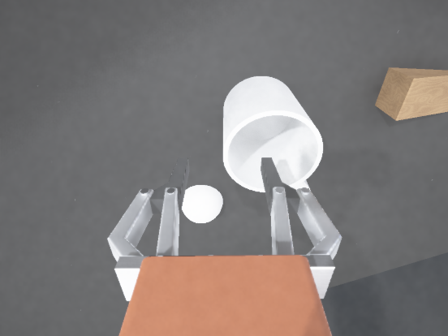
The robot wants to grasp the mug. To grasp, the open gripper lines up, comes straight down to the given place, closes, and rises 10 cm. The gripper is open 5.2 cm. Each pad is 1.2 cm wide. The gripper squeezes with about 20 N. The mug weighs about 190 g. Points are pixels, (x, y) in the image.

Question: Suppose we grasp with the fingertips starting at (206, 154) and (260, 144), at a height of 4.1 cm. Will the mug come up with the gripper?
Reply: Yes.
